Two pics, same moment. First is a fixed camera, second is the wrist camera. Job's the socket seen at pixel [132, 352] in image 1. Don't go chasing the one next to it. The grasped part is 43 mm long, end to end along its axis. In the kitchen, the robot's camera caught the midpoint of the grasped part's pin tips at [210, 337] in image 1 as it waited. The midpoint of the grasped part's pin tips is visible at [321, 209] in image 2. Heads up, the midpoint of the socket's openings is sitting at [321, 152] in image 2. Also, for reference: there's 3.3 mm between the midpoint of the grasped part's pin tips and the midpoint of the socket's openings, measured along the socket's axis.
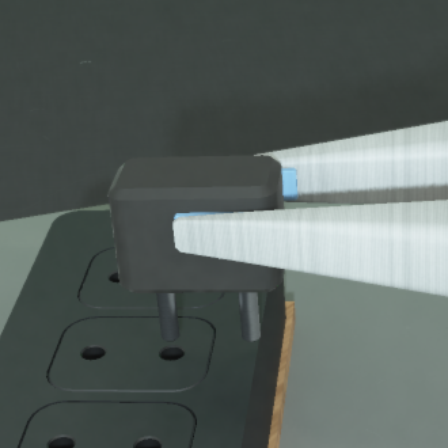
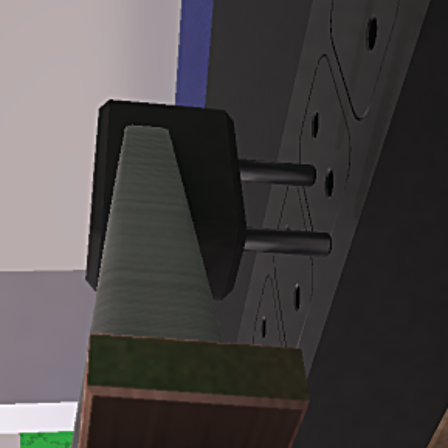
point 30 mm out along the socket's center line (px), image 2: [175, 144]
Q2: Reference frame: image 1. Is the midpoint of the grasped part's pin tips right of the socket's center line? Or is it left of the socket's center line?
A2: right
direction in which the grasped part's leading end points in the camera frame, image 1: [0.09, 0.88, 0.46]
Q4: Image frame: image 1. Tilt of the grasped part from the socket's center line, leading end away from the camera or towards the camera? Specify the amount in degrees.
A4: 2 degrees towards
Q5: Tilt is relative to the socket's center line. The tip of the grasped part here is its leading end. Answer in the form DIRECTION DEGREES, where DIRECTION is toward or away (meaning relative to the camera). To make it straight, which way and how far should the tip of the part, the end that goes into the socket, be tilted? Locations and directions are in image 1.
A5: away 2
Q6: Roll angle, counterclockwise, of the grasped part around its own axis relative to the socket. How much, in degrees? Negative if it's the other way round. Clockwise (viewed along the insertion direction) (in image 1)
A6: 0
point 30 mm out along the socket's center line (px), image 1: [116, 243]
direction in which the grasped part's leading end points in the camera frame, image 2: [1.00, 0.08, 0.05]
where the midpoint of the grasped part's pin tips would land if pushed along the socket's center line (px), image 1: [212, 349]
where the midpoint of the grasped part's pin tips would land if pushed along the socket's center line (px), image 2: [338, 210]
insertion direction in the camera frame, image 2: [1.00, 0.05, 0.03]
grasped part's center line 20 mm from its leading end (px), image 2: [215, 200]
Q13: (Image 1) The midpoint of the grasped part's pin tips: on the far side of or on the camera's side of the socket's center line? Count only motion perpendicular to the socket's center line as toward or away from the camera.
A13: camera's side
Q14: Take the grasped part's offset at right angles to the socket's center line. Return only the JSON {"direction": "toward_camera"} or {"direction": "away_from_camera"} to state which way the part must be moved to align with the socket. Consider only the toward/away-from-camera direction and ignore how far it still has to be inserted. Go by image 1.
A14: {"direction": "away_from_camera"}
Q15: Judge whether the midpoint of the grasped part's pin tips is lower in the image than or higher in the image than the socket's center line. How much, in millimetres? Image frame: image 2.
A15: 11.0 mm lower
